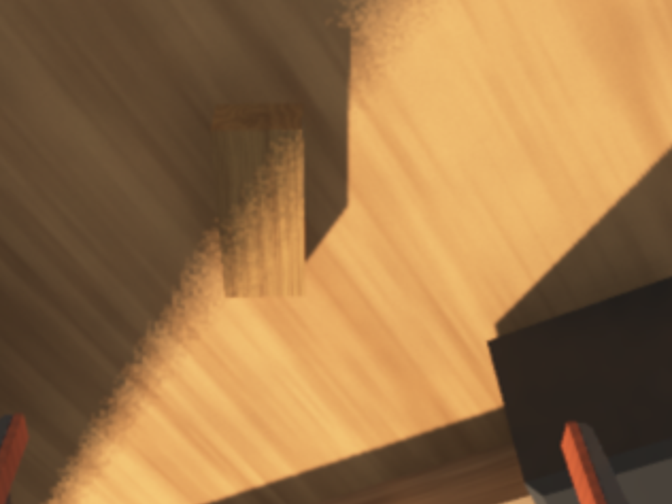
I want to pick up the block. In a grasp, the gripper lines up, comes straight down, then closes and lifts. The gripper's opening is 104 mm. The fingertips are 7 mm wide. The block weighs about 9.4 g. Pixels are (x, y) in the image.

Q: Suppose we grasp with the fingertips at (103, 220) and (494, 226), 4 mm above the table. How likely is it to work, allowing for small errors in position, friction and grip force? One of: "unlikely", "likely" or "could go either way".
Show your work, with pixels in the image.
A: Way in: clear.
The fingers overlap it by 11 mm from their tips.
Width at the pads: 22 mm
Once gripped, the pads press on it about 5° from head-on.
Weight: about 9.4 g
Center of mass: (262, 203), 8 mm horizontally from the middle of where it's gripped
The pads can hold that.
Answer: likely
